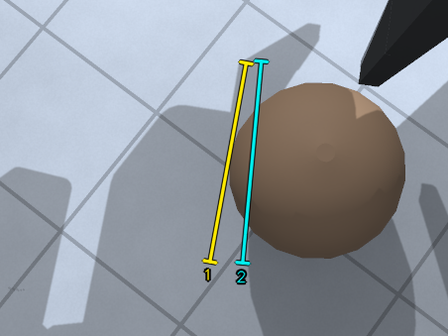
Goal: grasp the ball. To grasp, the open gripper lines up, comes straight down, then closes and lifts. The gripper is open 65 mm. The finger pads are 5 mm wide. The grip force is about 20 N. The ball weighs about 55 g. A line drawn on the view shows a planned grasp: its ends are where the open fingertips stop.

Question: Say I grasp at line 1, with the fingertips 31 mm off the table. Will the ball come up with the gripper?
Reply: No.
